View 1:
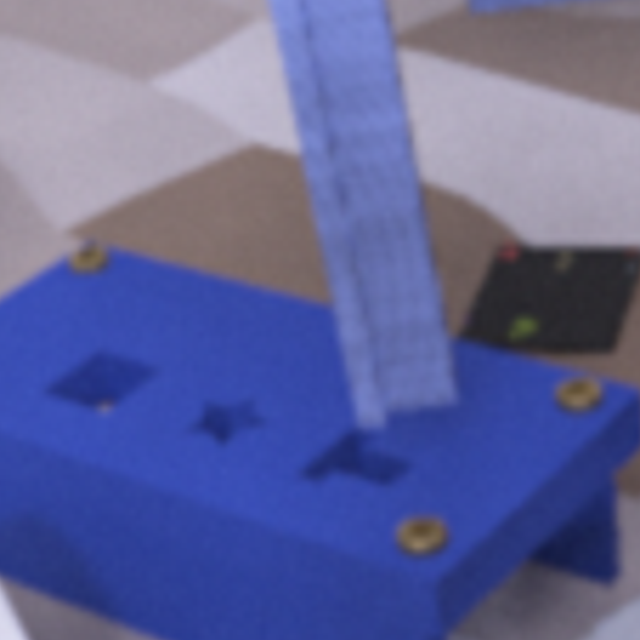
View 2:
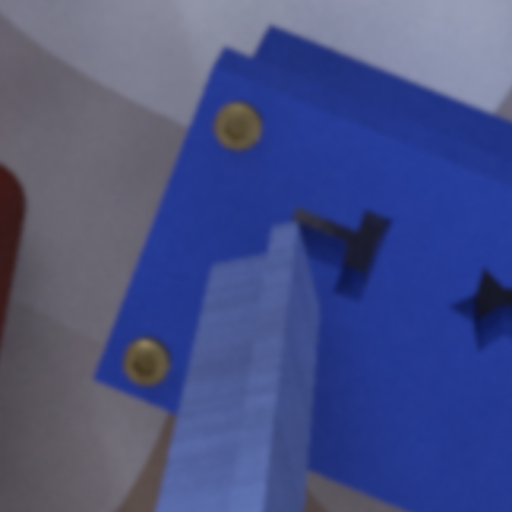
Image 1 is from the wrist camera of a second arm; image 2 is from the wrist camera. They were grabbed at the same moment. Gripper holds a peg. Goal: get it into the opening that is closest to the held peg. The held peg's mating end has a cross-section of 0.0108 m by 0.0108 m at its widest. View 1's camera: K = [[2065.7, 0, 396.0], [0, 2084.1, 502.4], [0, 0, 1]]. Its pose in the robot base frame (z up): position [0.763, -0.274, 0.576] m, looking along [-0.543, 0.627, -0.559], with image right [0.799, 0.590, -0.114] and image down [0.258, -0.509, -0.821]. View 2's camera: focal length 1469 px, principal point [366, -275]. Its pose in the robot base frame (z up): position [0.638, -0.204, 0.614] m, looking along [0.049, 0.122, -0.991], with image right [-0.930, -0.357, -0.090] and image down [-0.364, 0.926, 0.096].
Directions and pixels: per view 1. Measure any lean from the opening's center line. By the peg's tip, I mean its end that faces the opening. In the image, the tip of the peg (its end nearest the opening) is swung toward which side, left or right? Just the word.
right

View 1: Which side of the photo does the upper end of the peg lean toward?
The left.

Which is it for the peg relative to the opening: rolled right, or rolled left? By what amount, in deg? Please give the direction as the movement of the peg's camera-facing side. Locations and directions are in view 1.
Right, 34.1°

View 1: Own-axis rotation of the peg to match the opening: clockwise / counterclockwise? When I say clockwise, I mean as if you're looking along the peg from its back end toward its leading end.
Clockwise

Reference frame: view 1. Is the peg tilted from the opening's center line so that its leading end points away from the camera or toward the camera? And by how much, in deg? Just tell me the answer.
Toward, 4.1°

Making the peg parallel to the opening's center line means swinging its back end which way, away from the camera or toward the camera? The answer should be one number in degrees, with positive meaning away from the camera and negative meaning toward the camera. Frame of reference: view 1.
-4.1

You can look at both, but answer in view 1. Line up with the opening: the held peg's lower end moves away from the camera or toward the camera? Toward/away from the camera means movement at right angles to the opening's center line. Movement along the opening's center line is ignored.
Away

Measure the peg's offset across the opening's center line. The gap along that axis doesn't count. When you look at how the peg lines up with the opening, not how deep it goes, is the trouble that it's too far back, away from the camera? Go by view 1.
No
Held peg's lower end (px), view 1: [409, 398]
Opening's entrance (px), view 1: [362, 462]
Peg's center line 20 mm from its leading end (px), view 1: [377, 235]
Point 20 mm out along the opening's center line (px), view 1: [340, 311]
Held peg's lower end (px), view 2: [262, 274]
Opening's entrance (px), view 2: [332, 243]
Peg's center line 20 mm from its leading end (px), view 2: [246, 376]
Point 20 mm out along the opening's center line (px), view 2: [310, 327]
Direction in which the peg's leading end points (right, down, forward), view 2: [0.01, -0.14, 0.99]
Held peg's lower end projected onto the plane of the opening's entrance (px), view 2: [275, 238]
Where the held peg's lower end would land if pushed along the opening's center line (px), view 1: [418, 467]
